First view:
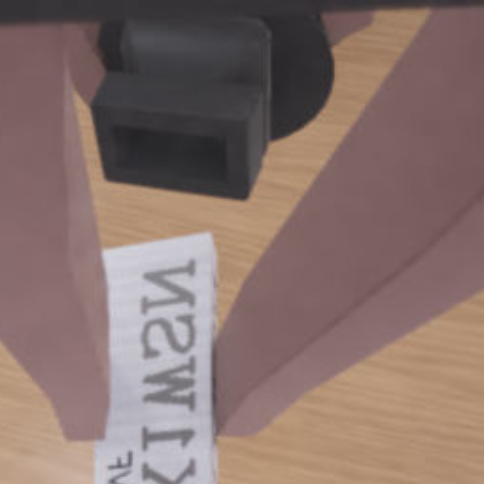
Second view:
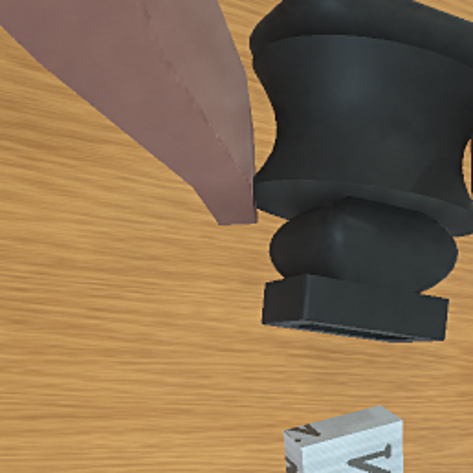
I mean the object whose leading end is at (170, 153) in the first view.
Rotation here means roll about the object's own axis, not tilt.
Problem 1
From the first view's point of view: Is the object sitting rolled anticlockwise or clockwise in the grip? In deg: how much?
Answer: 27° clockwise

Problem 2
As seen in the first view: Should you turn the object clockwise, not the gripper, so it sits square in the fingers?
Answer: no

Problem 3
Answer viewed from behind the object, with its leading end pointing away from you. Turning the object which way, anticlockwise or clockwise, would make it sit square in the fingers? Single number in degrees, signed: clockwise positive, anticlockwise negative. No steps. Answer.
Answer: 27

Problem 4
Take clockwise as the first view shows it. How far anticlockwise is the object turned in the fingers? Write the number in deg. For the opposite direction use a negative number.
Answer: -27
